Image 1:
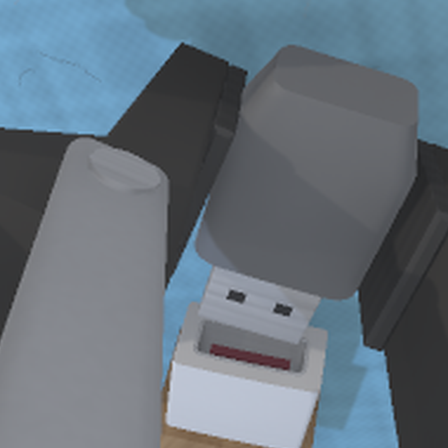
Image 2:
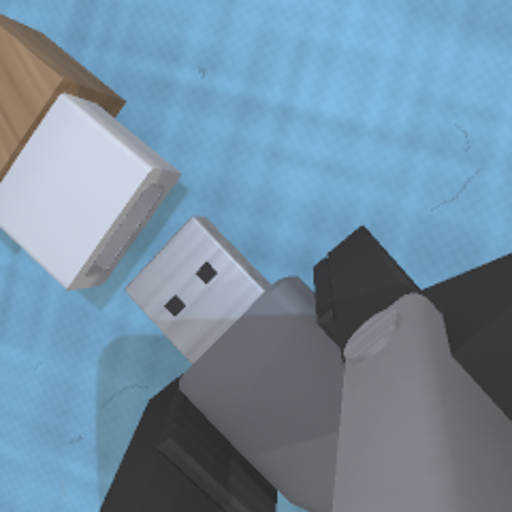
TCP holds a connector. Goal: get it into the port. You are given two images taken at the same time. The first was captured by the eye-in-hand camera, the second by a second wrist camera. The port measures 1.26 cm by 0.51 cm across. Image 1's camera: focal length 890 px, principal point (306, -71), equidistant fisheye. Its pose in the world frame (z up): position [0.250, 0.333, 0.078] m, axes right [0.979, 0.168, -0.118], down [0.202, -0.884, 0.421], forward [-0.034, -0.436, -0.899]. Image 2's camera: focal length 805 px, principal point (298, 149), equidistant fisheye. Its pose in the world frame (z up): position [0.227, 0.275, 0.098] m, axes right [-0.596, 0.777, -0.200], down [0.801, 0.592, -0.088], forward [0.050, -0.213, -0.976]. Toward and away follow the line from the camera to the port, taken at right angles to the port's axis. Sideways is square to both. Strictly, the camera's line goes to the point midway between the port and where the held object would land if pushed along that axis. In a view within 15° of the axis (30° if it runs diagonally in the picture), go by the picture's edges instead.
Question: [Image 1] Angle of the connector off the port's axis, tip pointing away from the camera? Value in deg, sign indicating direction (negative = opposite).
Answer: 0.9

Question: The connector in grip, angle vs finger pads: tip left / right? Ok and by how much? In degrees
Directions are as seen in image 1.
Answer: 5.7° right

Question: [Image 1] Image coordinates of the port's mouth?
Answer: (252, 346)

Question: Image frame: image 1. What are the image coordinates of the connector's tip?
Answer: (250, 317)

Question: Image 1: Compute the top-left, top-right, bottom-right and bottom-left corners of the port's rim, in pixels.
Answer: (204, 319), (307, 341), (302, 373), (196, 351)

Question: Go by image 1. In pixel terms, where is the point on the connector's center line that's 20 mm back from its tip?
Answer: (298, 204)

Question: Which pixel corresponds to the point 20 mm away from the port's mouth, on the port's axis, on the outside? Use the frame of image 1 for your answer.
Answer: (277, 235)

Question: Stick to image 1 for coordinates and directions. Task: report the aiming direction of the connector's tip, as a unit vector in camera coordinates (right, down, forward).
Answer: [-0.28, 0.85, 0.45]

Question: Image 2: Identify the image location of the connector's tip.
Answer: (164, 252)

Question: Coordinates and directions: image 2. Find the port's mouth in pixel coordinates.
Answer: (125, 230)

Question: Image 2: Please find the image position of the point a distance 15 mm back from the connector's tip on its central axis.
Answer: (254, 347)

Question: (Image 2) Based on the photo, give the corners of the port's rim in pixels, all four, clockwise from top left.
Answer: (148, 186), (164, 188), (105, 271), (86, 273)

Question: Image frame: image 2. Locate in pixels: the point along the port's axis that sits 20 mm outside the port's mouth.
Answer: (258, 341)

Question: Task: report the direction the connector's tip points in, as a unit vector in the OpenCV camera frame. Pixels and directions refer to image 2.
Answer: [-0.70, -0.68, 0.22]

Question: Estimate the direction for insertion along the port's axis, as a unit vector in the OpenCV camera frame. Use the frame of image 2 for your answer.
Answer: [-0.78, -0.59, 0.21]

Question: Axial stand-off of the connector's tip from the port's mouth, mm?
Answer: 5.2 mm

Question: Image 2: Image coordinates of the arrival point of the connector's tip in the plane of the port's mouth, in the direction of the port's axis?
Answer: (131, 224)

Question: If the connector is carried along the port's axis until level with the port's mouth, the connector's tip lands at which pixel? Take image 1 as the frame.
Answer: (245, 342)
